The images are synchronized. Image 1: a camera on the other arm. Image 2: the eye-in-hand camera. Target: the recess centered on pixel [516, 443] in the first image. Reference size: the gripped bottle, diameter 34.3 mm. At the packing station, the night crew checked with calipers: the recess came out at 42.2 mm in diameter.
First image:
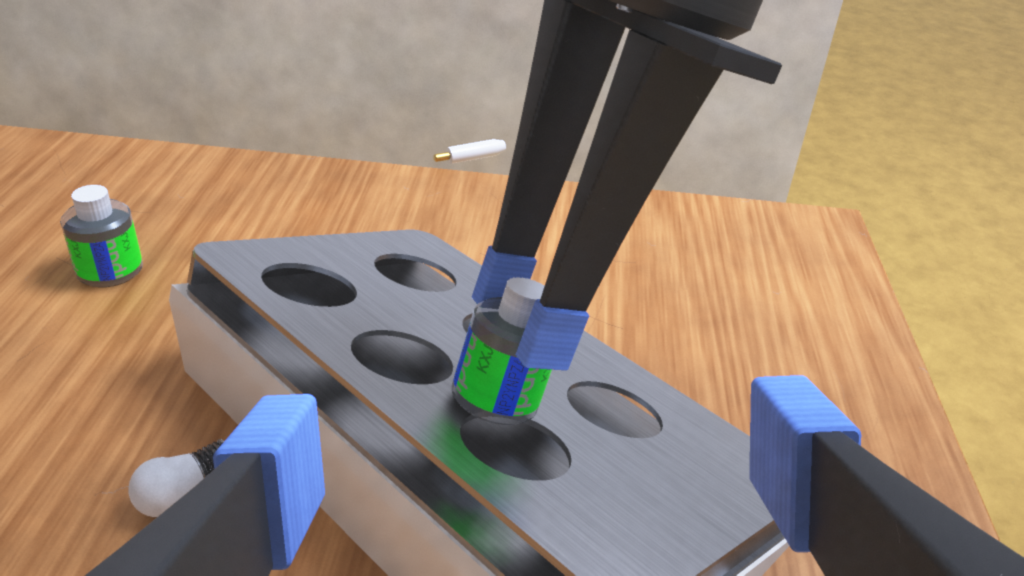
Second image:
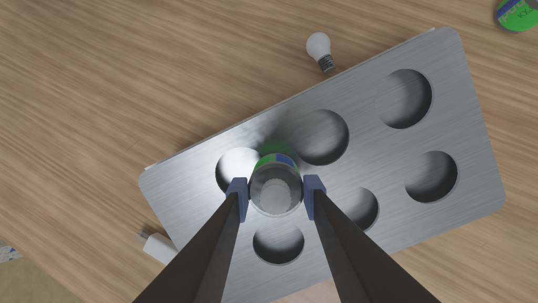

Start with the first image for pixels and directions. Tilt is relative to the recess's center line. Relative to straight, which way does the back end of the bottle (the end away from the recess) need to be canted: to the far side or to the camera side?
Far side
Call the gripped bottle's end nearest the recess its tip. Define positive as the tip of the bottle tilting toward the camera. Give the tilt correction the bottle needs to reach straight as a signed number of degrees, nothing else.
2
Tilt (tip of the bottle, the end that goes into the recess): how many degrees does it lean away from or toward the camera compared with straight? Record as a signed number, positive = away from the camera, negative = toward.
2°
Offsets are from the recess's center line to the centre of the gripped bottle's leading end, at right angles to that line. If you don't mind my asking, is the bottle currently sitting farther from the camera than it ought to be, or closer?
farther
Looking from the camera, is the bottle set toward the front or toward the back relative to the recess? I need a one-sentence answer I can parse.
It is set toward the back.
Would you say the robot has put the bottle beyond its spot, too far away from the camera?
Yes
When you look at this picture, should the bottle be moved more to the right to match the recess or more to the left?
right
